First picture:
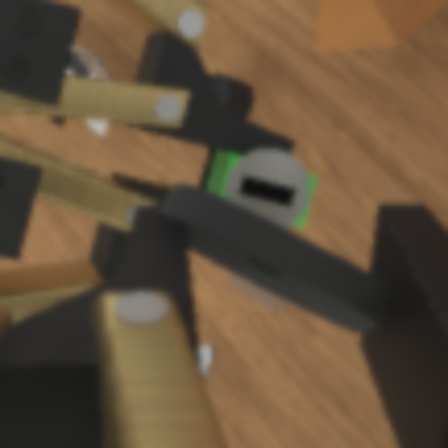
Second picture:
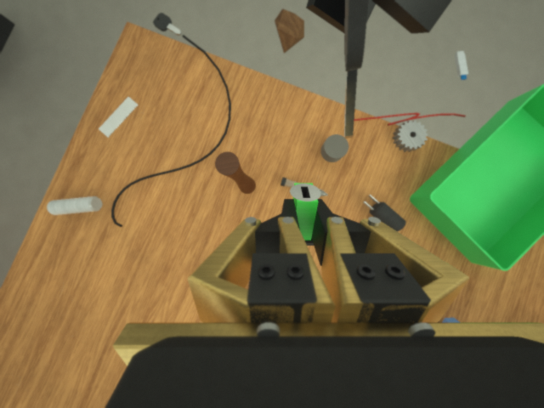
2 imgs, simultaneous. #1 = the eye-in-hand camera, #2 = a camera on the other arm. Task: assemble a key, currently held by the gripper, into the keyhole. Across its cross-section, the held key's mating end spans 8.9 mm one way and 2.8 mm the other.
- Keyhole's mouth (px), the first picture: [267, 191]
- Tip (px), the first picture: [261, 293]
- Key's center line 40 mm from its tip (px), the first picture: [271, 258]
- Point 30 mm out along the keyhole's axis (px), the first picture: [297, 209]
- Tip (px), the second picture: [348, 136]
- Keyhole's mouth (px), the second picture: [305, 192]
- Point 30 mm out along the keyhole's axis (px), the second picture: [313, 128]
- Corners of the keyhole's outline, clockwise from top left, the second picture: [300, 186], [307, 186], [310, 198], [303, 198]
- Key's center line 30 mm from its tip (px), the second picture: [352, 40]
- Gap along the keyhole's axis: 27.5 mm
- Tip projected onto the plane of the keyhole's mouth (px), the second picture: [334, 193]
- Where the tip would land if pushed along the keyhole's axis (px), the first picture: [240, 263]
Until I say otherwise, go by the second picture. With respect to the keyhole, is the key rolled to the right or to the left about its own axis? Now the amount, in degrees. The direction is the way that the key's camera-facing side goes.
Left, 13 deg
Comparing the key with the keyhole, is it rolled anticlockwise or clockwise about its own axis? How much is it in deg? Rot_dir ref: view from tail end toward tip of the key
Clockwise, 13 deg
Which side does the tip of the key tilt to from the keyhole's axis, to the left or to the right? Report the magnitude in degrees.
Right, 11 deg
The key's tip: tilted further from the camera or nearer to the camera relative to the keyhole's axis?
Further
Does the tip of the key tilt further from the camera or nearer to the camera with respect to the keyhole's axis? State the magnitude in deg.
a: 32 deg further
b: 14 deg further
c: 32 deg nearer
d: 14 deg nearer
b
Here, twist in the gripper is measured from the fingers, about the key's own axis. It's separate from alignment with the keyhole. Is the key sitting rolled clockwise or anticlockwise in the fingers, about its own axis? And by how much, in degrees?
Clockwise, 29 deg
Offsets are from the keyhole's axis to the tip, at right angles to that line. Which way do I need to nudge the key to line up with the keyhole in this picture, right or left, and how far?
Left, 13.4 mm
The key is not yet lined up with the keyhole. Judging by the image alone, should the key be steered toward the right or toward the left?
Toward the left
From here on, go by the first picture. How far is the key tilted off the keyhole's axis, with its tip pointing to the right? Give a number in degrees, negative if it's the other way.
6
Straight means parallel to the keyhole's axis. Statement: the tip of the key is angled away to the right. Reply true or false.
true
